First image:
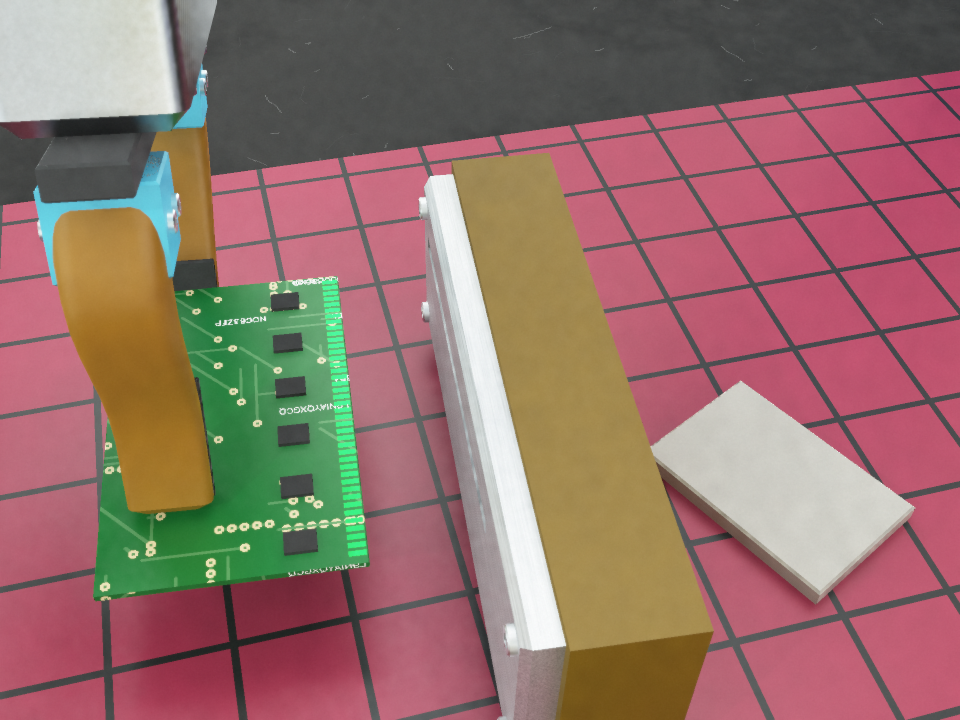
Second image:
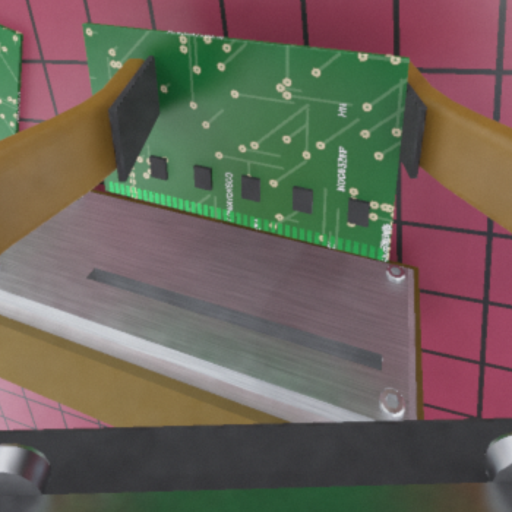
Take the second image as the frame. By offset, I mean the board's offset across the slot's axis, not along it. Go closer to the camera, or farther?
Closer.
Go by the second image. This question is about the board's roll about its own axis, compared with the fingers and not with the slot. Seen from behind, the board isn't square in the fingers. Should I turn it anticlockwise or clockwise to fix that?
anticlockwise
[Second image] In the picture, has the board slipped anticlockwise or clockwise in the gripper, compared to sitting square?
clockwise
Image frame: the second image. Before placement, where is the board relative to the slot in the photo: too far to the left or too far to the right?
It's too far to the right.
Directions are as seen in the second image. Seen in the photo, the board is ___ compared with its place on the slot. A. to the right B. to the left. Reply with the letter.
A
